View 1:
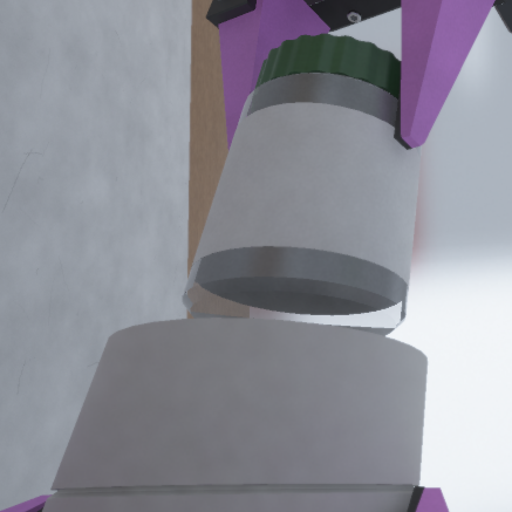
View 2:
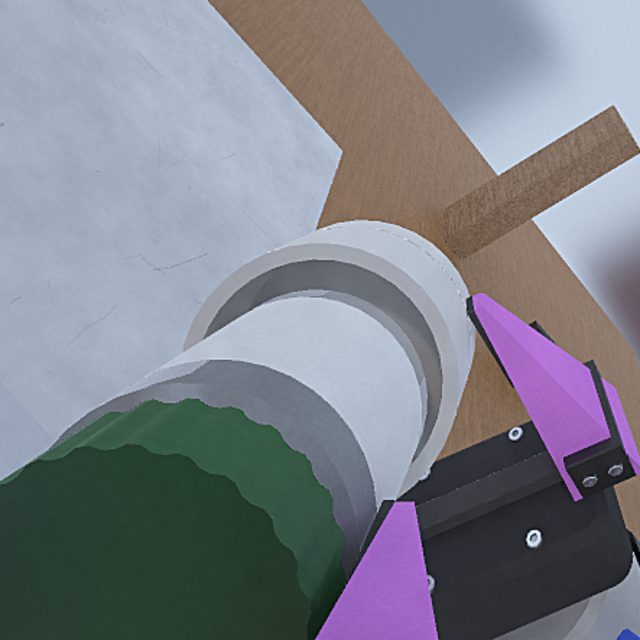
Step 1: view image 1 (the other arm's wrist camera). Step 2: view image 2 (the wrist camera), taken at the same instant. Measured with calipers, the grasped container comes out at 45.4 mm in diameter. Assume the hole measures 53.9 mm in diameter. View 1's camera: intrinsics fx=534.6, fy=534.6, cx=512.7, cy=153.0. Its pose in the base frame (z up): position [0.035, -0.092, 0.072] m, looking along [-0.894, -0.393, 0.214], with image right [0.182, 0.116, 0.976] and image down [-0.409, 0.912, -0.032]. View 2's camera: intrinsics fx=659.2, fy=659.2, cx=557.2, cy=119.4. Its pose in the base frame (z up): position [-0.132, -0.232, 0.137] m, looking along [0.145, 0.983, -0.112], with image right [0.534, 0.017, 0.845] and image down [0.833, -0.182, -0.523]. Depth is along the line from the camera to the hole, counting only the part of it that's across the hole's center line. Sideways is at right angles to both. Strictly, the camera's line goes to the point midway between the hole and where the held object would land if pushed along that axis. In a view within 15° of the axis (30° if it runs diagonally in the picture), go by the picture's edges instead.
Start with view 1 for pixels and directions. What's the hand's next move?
It's lined up and straight, so slide it straight in.
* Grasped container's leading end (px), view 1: (298, 322)
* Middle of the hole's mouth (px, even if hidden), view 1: (280, 358)
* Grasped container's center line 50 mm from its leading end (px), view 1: (336, 131)
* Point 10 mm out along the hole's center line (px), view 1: (290, 311)
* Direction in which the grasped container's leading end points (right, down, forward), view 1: [0.02, 0.84, -0.54]
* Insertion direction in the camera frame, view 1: [0.02, 0.84, -0.54]
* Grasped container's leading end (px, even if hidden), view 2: (319, 396)
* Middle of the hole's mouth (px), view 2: (318, 383)
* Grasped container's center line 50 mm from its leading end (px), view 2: (187, 554)
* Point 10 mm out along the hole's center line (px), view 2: (301, 402)
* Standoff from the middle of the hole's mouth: 7.3 mm
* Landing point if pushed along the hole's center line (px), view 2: (331, 382)
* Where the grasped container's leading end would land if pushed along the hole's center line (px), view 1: (291, 357)
